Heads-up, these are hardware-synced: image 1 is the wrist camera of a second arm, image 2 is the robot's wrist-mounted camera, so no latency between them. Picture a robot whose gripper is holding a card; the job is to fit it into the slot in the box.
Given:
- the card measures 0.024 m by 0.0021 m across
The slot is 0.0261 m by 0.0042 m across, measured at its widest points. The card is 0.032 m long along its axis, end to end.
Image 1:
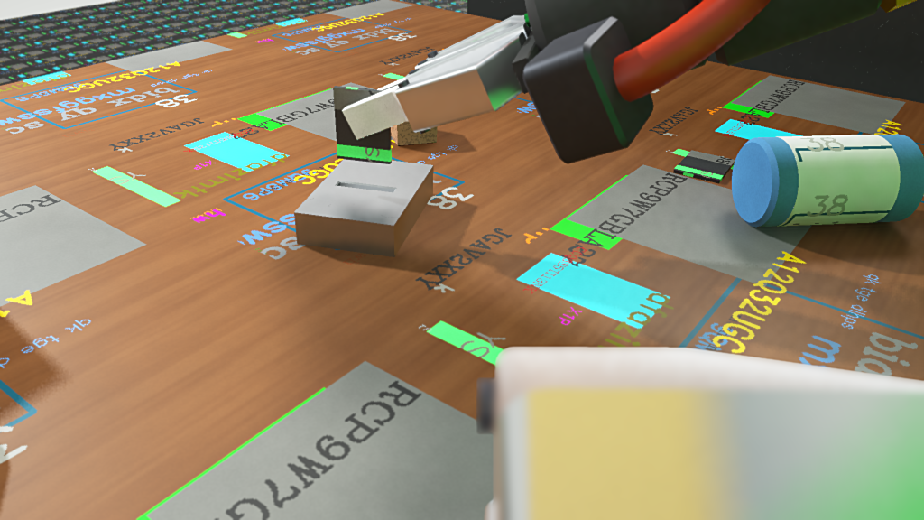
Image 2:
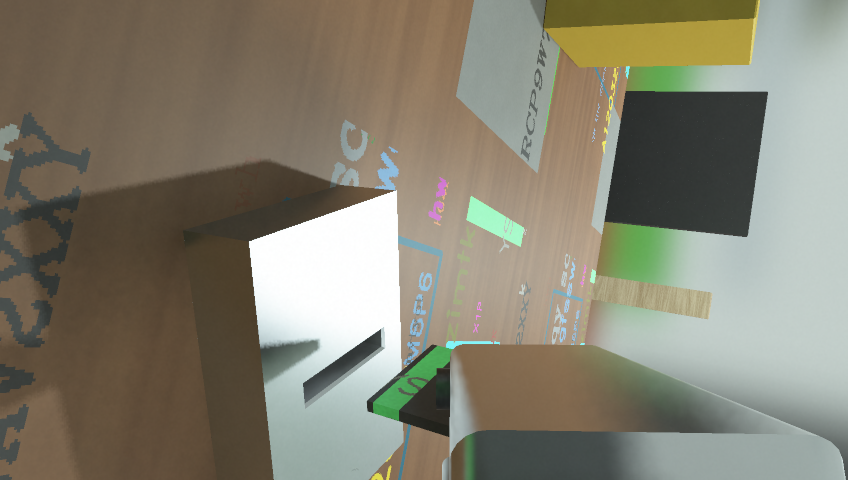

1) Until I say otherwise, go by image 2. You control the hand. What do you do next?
Move the card 1 mm to the far side. Then guide it straight in.
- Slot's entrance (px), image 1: [365, 186]
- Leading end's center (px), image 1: [364, 160]
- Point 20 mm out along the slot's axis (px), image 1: [364, 144]
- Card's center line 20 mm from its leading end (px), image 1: [362, 116]
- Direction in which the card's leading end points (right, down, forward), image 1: [-0.02, 0.86, 0.51]
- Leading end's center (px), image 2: [401, 374]
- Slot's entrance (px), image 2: [348, 363]
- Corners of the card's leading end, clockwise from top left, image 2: [365, 400], [431, 344], [431, 353], [366, 411]
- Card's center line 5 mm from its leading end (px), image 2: [424, 380]
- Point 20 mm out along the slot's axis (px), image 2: [435, 388]
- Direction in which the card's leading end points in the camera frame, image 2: [-0.88, -0.12, 0.47]
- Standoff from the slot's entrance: 13 mm
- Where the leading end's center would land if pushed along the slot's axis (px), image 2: [347, 359]
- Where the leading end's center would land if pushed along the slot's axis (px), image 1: [365, 187]
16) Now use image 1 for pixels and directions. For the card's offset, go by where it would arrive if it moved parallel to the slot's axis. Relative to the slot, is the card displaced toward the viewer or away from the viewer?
Toward the viewer
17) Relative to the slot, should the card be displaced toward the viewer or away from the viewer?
Away from the viewer
